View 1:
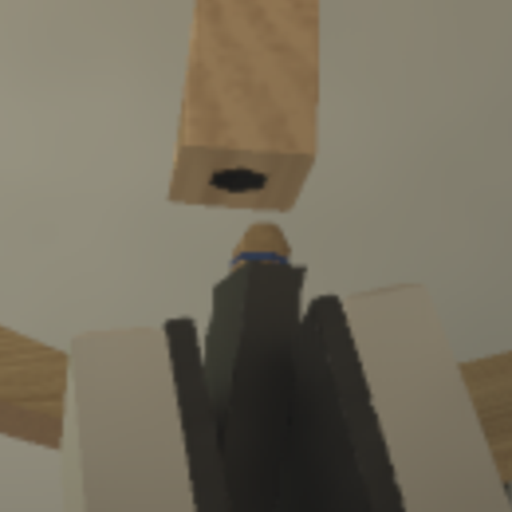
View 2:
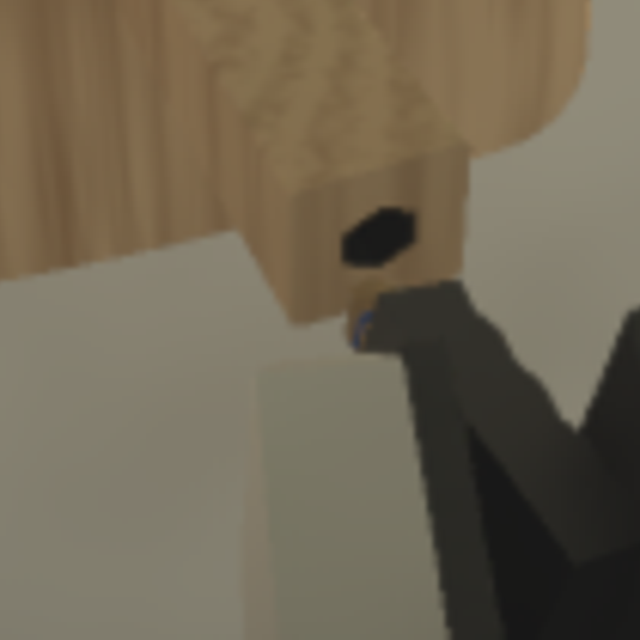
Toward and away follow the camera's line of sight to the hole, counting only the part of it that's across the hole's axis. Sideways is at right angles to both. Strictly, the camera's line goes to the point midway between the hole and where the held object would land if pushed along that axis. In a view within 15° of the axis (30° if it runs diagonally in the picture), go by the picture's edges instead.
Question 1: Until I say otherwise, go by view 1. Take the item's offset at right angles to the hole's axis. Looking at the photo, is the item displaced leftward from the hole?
No
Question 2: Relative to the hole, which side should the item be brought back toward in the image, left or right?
Left
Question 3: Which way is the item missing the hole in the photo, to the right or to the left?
It's missing it to the right.
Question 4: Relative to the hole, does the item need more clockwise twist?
No.
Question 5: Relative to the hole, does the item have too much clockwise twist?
Yes.
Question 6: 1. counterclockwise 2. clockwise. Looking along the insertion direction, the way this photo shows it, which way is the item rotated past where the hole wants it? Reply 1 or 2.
2
